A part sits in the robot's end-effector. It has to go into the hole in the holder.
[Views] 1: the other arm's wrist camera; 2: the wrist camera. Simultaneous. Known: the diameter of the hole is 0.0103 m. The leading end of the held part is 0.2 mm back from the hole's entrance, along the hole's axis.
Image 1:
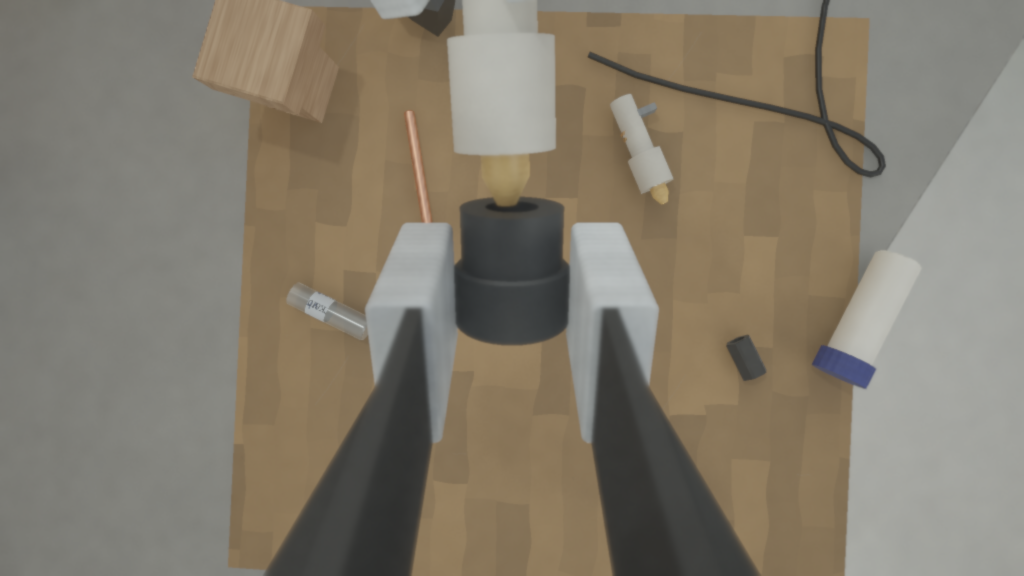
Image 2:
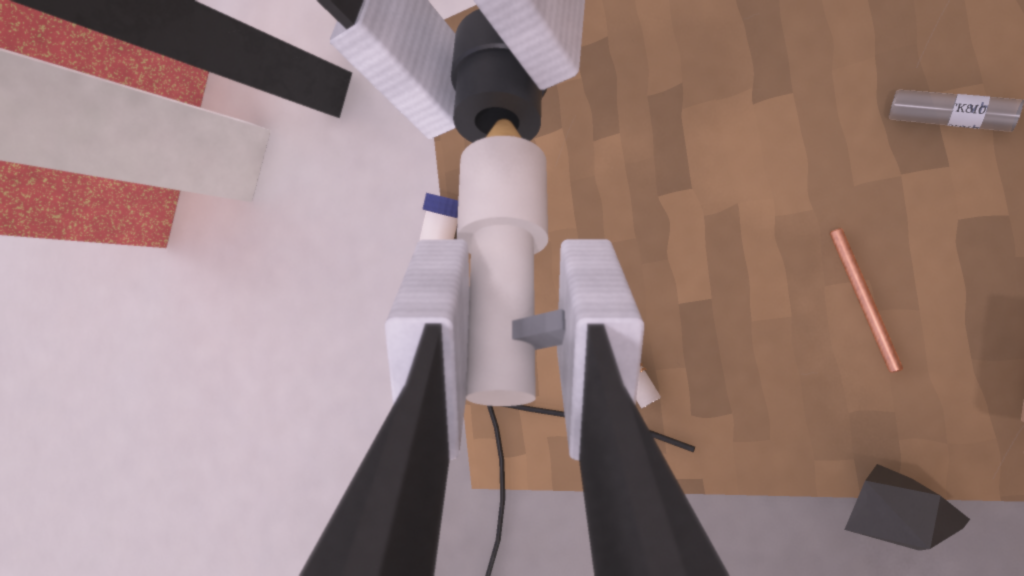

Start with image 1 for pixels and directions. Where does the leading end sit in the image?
[506, 204]

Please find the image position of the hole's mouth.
[511, 206]

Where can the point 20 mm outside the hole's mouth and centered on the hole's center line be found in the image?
[511, 96]

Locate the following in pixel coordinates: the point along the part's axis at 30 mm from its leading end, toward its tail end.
[500, 35]

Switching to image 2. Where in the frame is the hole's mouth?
[497, 122]

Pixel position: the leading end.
[503, 124]

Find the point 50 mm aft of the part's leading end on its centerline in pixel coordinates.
[501, 333]

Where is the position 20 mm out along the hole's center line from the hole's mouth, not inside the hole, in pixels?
[492, 198]

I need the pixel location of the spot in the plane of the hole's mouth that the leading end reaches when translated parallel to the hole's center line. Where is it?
[504, 124]

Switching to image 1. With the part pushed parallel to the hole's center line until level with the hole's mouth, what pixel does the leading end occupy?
[506, 205]

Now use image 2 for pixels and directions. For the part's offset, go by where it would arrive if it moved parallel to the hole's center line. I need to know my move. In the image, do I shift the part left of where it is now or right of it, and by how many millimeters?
Left of it, 1.6 mm

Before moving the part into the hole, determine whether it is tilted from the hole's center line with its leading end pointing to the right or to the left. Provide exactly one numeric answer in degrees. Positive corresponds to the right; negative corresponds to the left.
-2.2

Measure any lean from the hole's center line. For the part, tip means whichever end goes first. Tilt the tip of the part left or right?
Right

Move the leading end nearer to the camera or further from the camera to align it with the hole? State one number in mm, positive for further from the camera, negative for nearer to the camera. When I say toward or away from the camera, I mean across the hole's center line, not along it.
-0.4
